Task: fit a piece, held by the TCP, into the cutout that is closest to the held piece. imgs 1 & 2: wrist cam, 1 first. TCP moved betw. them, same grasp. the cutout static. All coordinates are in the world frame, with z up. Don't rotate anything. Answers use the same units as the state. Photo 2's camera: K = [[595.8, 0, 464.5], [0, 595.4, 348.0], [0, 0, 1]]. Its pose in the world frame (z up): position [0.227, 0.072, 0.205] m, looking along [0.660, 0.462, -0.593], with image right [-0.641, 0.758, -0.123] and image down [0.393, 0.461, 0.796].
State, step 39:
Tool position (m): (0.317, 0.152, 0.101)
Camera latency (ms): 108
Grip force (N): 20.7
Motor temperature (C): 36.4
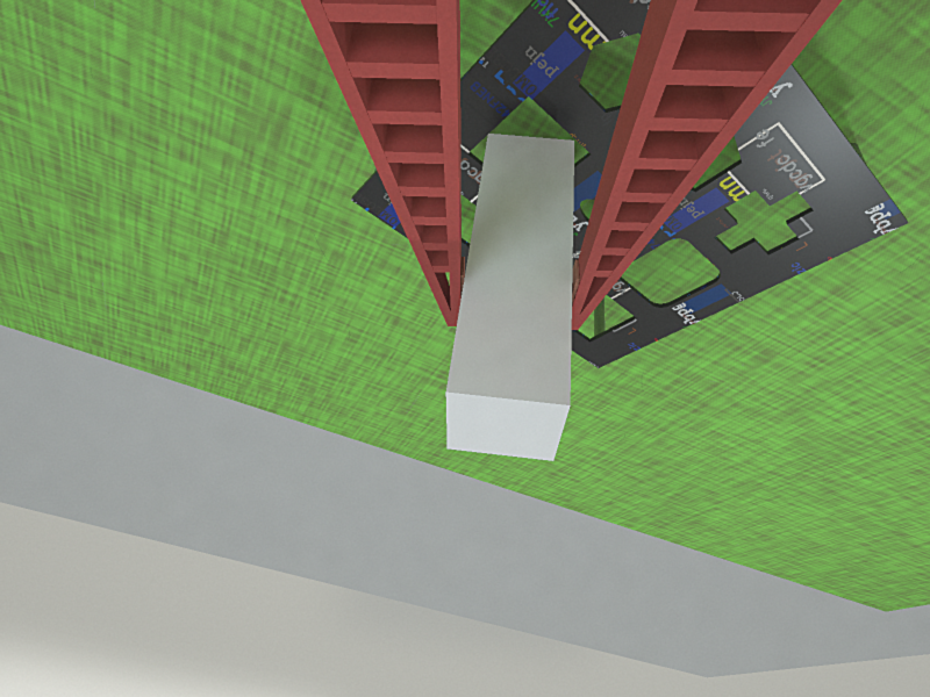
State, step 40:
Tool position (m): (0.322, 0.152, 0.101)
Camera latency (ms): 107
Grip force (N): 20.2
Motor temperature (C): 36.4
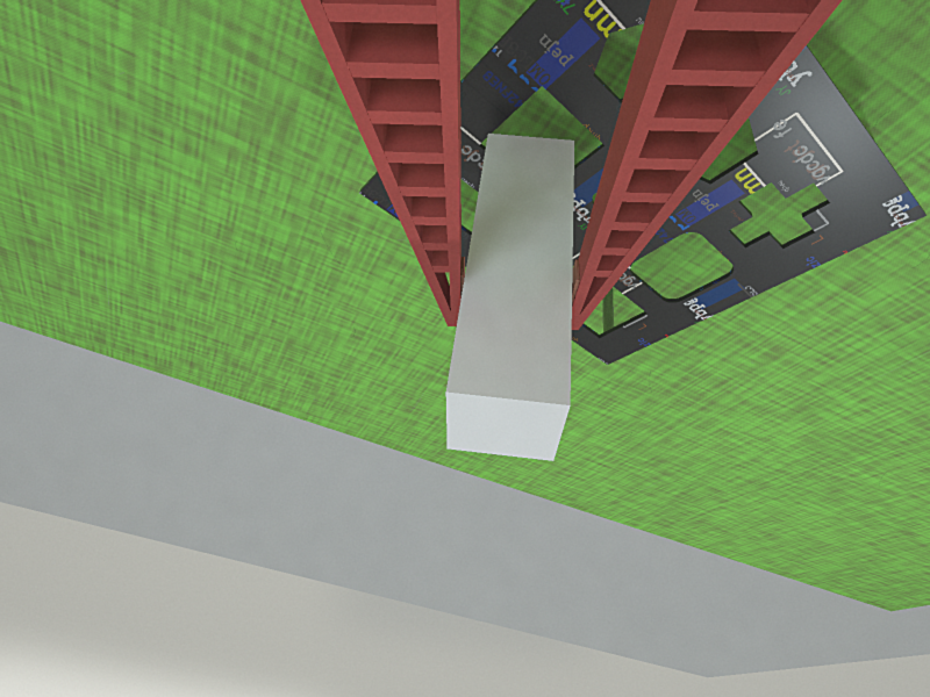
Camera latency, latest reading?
107 ms

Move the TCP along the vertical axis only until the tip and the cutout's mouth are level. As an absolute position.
(0.322, 0.152, 0.092)

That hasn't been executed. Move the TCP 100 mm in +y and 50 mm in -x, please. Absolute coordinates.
(0.272, 0.252, 0.101)
